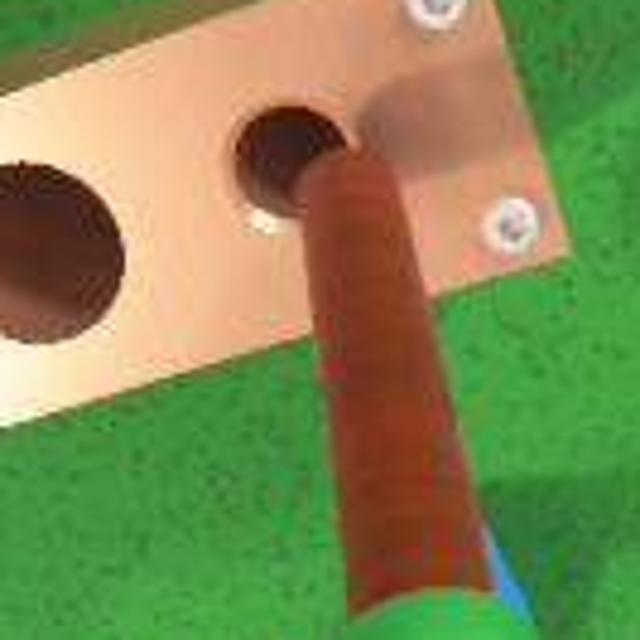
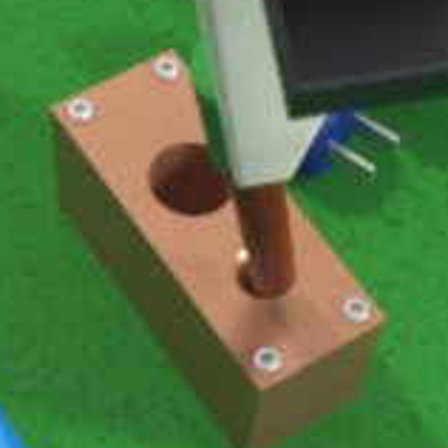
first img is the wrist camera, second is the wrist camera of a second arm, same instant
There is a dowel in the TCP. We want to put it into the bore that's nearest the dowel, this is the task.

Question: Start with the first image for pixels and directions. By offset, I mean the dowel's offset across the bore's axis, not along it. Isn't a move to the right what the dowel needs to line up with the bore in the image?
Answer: No
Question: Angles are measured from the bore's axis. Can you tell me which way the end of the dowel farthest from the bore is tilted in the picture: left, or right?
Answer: Right
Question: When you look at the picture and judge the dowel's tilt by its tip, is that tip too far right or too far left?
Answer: The tip is too far left.
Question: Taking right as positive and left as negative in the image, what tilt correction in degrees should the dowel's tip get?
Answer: 9.1°
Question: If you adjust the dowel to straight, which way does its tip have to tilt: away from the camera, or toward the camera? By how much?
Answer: Away from the camera, 12.2 degrees
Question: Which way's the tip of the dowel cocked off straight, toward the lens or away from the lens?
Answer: Toward
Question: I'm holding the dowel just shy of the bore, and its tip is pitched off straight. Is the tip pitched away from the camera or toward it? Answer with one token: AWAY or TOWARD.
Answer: TOWARD
